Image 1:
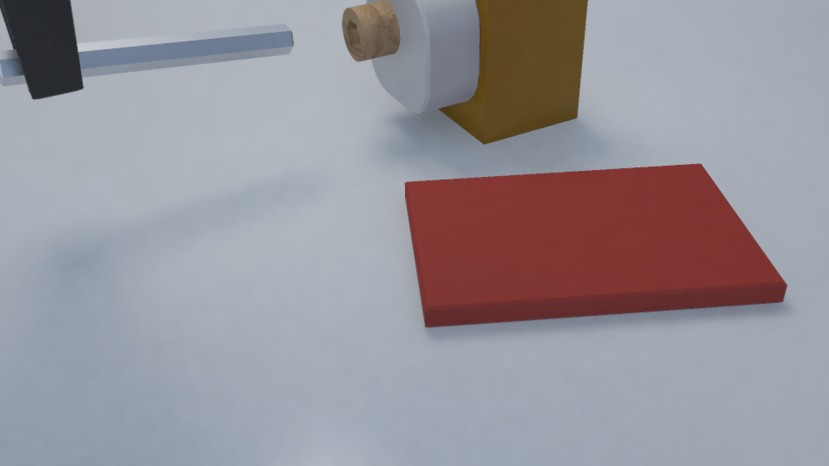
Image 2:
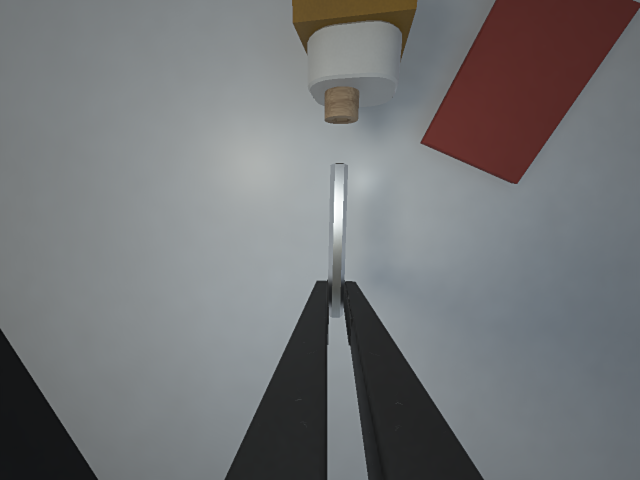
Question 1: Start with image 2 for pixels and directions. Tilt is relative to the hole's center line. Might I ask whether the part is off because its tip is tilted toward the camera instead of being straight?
No
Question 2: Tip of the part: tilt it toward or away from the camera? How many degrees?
Toward, 6°
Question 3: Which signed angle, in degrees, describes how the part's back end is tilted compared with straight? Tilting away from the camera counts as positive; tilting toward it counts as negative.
-6°
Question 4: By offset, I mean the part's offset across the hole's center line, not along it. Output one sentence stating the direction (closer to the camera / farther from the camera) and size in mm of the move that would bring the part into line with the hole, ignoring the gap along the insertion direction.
Move it 3 mm farther from the camera.
